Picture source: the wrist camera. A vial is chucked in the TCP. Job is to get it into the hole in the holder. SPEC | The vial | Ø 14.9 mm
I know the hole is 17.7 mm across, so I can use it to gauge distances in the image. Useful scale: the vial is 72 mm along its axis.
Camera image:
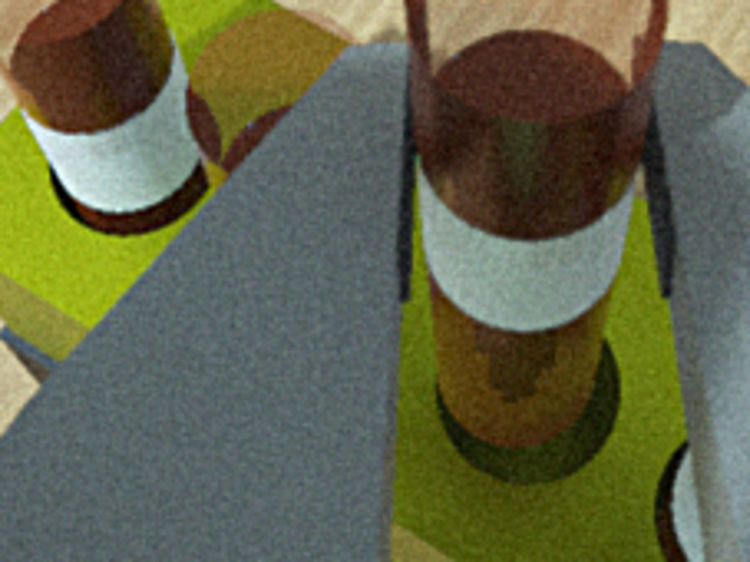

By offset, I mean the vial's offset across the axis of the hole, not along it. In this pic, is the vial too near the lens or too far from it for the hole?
Too far

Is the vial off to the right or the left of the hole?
It's off to the left.

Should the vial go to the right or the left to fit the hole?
It should go to the right.

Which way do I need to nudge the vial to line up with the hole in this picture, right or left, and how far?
Right, 1 mm
